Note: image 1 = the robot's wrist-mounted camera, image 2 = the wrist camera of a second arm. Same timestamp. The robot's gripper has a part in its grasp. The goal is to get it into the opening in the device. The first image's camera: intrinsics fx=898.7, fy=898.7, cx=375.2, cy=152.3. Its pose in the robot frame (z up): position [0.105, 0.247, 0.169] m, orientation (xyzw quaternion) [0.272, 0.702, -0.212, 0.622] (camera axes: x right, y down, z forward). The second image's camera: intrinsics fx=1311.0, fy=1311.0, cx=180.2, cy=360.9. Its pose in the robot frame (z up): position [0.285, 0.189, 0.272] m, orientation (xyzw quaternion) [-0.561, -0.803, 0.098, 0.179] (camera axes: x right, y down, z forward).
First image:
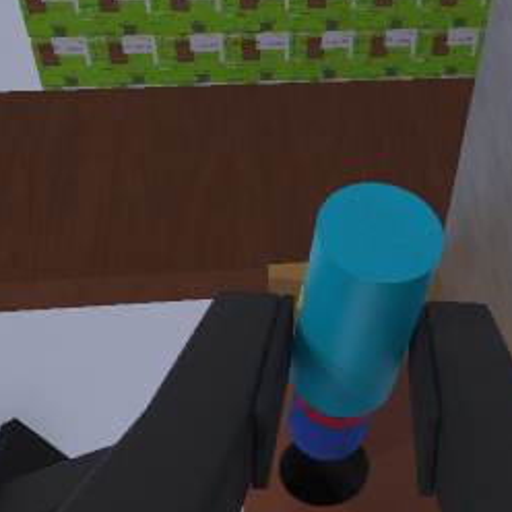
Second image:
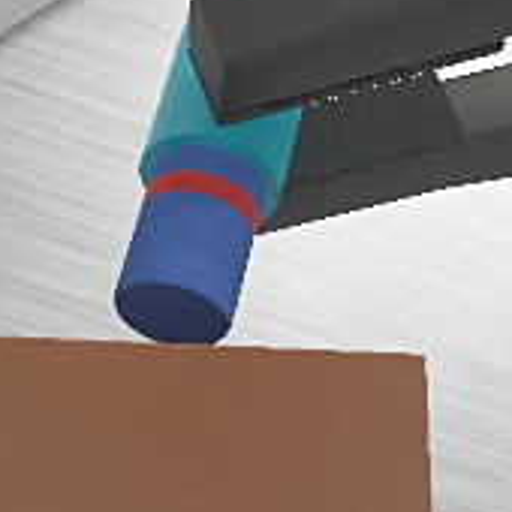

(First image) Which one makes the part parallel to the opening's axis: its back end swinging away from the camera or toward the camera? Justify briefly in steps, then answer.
If it were straight, the part would be seen about 40° from end-on
It's seen about 28° from end-on
Its back end leans 40 - 28 = 12° toward the camera, so its leading end points away from the camera
Answer: away
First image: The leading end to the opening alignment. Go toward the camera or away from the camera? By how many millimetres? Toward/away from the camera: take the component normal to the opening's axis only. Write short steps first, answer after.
The first image: leading end at (326, 425), opening at (324, 466)
The second image: leading end at (171, 316), opening at (187, 389)
Let g be the gap along the axis, d the offset away from the first image's camera, and s the offset to the right in the first image
s ≈ 0.2 mm
In the first image it looks 5.8 mm out along the axis: 0.6 g + 0.8 d = 5.8
In the second image it looks 6.8 mm out along the axis: 0.93 g + 0.02 d - 0.36 s = 6.8
Solving: g = 7.4 mm, d = 1.7 mm
Answer: 1.7 mm toward
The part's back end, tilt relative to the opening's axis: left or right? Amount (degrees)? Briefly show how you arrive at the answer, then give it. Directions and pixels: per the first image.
Leading end at (326, 425)
30 mm back along its center line: (358, 309)
If it were straight, that would be at (330, 270)
The difference has a component of 28.6 px right
At about 7.87 px/mm, that's 28.6 / 7.87 = 3.6 mm
Its back end leans asin(3.6 / 30) = 7° that way, so its leading end points left
Answer: 7° right
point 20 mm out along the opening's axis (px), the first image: (326, 374)
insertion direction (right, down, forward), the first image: [-0.05, 0.83, 0.55]
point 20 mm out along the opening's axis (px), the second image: (194, 197)
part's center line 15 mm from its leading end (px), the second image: (206, 191)
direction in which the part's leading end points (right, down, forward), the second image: [-0.23, 0.84, -0.49]
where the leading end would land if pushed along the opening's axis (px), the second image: (168, 388)
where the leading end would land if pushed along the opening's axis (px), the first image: (325, 457)
